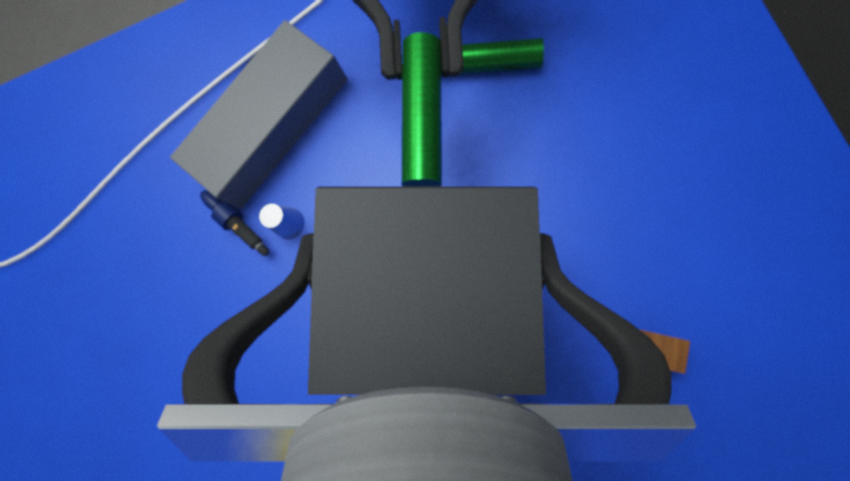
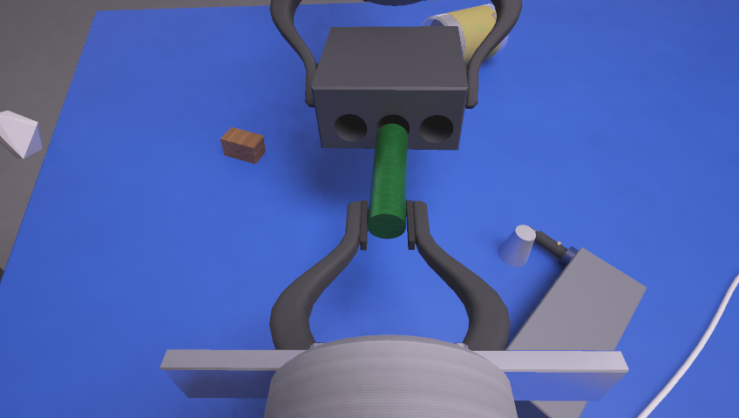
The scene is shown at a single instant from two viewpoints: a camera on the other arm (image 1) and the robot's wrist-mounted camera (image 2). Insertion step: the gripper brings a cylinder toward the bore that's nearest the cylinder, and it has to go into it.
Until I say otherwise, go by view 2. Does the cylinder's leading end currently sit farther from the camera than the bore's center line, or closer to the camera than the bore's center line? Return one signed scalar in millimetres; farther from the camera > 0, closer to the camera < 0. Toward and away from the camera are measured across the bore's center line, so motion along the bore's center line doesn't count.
0
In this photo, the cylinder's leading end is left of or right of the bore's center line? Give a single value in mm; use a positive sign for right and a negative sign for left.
0
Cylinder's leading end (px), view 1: [421, 184]
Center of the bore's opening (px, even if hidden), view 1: [420, 201]
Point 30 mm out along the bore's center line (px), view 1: [420, 125]
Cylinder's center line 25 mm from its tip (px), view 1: [421, 121]
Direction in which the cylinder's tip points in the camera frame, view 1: [0.00, 0.99, -0.15]
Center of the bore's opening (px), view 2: [393, 128]
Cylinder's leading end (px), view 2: [392, 136]
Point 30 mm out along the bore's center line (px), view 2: [390, 168]
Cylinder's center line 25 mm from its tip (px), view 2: [389, 171]
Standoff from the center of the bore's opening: 7 mm
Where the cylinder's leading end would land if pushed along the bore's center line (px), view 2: [392, 128]
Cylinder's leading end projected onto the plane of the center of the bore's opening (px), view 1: [421, 201]
